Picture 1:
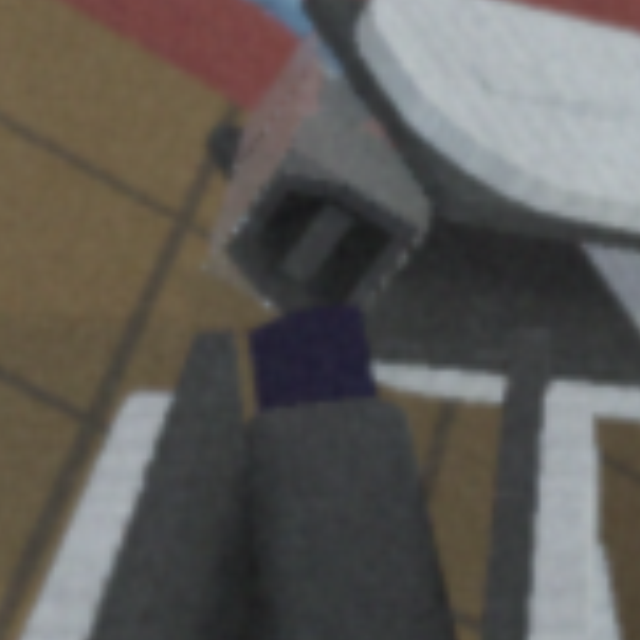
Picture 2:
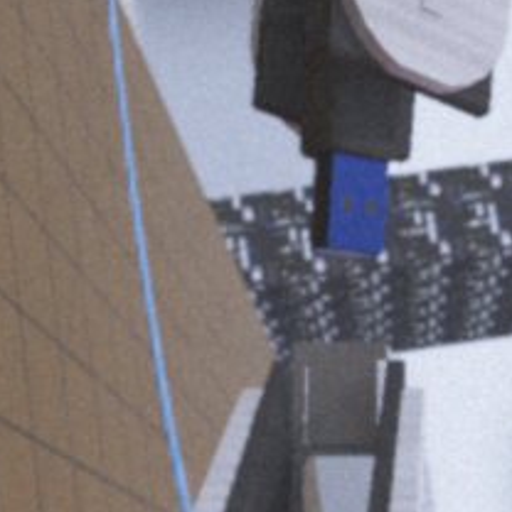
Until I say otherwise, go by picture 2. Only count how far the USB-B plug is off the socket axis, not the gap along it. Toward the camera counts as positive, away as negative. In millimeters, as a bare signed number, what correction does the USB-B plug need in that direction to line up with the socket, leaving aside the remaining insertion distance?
-1
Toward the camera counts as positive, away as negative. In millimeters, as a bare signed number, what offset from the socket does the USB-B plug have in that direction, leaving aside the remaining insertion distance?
1
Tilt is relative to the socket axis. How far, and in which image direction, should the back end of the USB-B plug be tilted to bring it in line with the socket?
3° to the left
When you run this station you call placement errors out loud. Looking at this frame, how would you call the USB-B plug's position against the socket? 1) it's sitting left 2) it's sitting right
1
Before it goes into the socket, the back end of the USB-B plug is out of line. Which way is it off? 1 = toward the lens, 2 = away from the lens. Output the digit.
1
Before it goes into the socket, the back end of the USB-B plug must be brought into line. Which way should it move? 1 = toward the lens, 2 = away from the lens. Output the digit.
2
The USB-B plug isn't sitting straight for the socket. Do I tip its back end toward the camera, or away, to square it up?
Away
